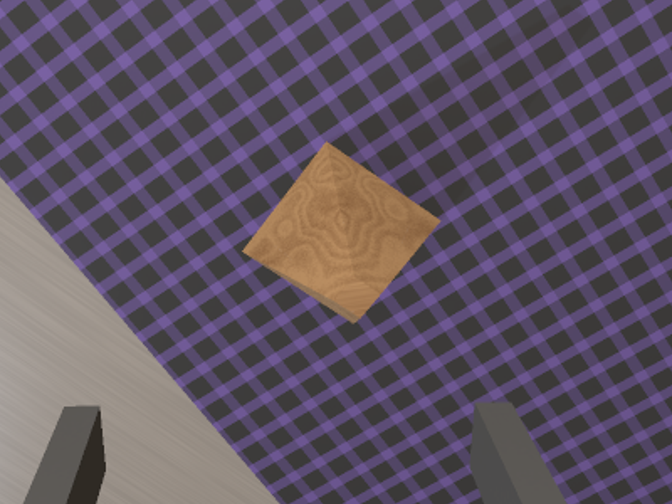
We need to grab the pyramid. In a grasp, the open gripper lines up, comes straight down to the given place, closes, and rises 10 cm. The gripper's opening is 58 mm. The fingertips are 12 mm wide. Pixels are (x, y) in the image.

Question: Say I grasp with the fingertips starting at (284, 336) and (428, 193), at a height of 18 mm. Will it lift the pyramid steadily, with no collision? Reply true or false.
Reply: true
